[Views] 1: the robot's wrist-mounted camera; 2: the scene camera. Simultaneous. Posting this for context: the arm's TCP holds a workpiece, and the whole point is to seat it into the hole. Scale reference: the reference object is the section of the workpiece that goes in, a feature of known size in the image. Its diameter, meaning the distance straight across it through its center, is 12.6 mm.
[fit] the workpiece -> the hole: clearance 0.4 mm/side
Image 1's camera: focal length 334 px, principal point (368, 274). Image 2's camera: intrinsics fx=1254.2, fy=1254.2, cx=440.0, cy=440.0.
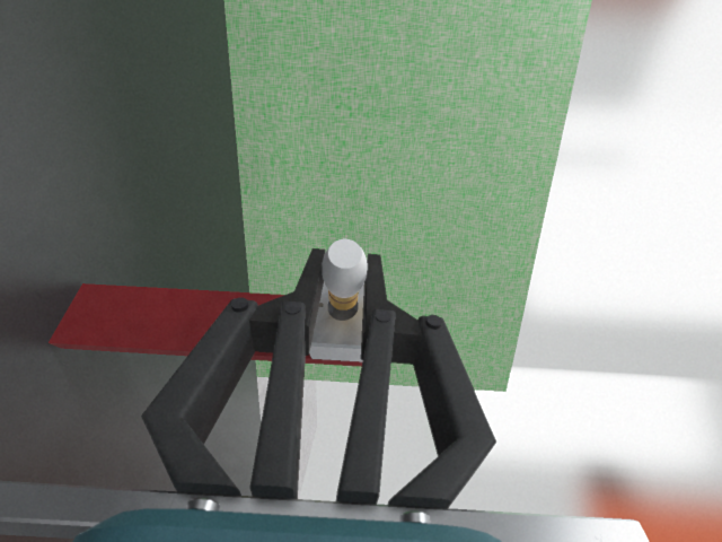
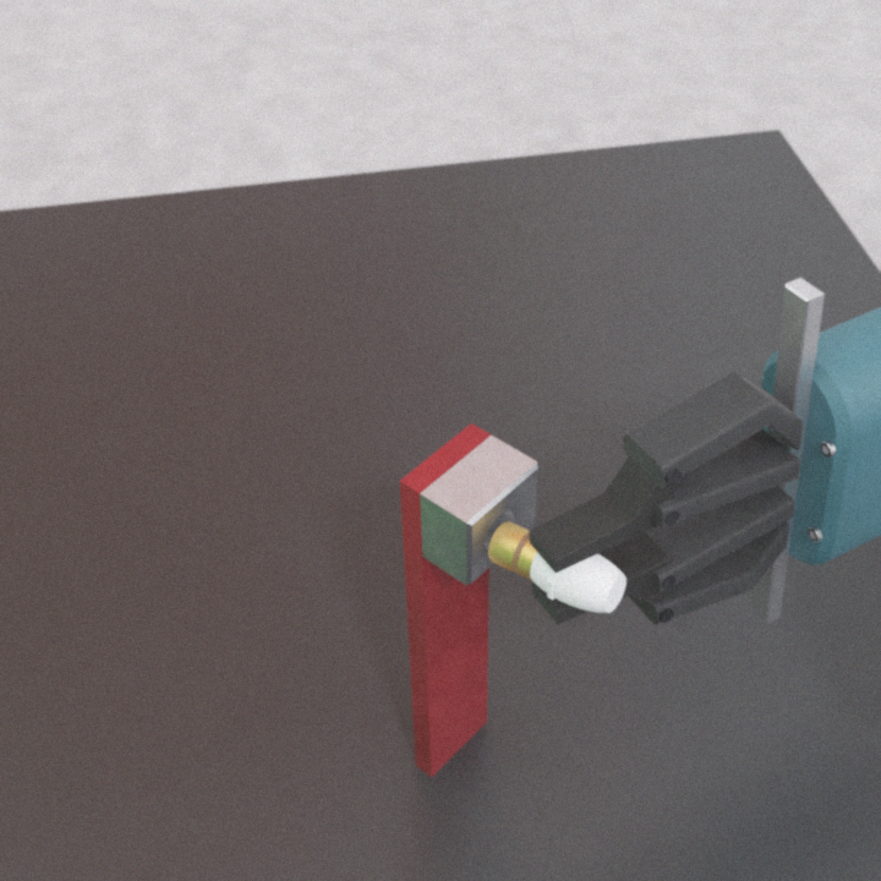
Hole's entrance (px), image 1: (342, 306)
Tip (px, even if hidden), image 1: (343, 296)
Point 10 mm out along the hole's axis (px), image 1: (341, 295)
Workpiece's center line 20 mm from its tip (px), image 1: (344, 277)
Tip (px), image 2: (500, 541)
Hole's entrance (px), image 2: (499, 530)
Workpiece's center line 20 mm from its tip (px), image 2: (558, 568)
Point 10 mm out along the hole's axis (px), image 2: (526, 547)
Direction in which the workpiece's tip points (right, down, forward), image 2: [-0.80, -0.33, 0.49]
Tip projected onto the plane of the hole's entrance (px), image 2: (492, 536)
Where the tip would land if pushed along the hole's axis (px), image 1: (343, 299)

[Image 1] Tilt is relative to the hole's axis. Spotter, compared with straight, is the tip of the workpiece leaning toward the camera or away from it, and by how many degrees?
Away from the camera, 6°

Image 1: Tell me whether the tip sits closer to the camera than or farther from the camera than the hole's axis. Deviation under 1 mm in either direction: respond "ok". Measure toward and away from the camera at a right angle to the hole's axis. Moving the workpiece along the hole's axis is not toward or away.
Farther

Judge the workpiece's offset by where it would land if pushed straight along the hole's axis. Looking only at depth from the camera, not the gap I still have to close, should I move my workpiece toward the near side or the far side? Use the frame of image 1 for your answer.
Toward the near side.

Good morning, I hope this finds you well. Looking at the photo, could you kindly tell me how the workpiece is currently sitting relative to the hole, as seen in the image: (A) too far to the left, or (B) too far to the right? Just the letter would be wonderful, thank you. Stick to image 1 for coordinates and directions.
B

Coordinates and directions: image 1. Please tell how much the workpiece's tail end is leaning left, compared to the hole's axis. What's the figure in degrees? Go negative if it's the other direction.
-4

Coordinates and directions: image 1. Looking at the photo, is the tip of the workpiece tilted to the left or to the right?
To the left.
